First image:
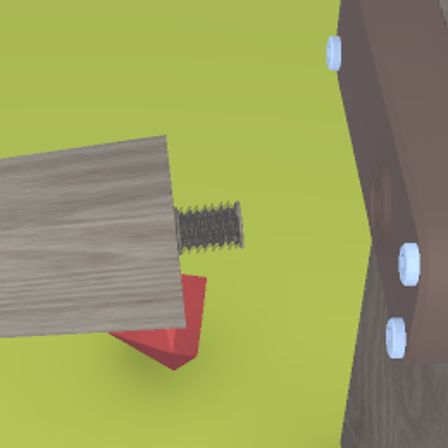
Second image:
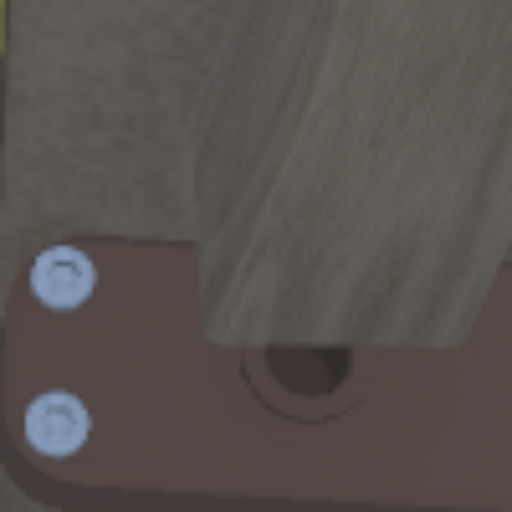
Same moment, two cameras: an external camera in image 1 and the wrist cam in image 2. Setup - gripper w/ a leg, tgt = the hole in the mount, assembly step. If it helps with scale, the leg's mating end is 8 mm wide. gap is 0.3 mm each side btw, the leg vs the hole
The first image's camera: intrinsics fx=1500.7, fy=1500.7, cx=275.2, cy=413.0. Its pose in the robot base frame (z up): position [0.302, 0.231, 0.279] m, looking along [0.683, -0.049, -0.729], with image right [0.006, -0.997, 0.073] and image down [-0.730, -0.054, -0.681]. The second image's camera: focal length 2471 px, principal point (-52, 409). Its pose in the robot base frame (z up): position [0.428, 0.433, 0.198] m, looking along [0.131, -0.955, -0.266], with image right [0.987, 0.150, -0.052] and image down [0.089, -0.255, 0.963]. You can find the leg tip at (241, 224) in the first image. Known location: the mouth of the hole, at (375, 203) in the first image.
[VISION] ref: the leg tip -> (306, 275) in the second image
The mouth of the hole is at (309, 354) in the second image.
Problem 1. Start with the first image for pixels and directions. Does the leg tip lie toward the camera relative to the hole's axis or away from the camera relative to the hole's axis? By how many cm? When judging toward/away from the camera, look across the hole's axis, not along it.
toward, 0.31 cm
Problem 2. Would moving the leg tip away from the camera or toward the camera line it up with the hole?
away
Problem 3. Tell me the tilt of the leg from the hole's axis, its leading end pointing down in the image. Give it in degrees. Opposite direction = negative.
-5
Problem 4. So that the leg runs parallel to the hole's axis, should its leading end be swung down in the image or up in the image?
down
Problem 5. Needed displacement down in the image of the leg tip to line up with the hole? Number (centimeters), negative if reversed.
-0.33
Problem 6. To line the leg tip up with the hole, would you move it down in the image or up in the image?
up
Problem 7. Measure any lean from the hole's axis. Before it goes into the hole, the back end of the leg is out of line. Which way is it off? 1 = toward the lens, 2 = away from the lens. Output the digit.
2
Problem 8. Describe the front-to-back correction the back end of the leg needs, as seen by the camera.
Leaning toward the camera
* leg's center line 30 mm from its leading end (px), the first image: (54, 243)
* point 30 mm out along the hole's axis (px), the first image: (192, 204)
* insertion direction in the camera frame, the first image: [0.99, -0.02, 0.12]
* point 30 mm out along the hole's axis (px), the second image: (373, 257)
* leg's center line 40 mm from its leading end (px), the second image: (398, 55)
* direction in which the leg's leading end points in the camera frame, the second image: [-0.04, 0.37, 0.93]
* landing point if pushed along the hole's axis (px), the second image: (265, 345)
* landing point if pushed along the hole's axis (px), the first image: (379, 223)
